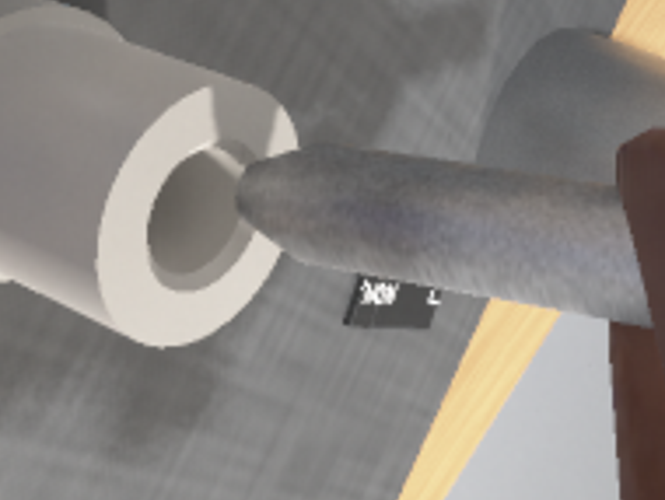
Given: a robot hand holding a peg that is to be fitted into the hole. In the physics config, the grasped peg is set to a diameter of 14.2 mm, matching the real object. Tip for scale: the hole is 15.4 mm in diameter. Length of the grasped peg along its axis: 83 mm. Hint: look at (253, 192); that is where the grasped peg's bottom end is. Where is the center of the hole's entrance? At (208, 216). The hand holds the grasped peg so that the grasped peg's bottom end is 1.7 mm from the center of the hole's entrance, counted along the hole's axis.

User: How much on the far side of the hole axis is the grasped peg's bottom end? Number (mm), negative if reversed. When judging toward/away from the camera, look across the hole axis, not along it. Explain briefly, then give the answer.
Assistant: Tip at (253, 192), hole at (208, 216)
Gap along the axis ≈ 1.7 mm
Pushed straight in, it lands at (242, 187)
Its miss has a component of 20.4 px to the far side
Scale that way ≈ 5.45 px/mm
Offset = 20.4 / 5.45 = 3.7 mm
So: +3.7
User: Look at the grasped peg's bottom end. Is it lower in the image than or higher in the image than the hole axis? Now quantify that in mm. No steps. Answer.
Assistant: 4.5 mm higher
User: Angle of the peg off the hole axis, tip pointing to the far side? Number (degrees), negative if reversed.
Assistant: -4
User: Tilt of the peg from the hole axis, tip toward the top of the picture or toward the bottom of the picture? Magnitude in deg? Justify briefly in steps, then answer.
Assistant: Tip at (253, 192)
30 mm back along its center line: (485, 230)
If it were straight, that would be at (463, 274)
The difference has a component of 49.7 px toward the top of the picture
At about 9.23 px/mm, that's 49.7 / 9.23 = 5.4 mm
Its tail end leans asin(5.4 / 30) = 10° that way, so its tip points toward the bottom of the picture
So: 10° down
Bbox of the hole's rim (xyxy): [157, 152, 254, 279]
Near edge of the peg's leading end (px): (237, 184)
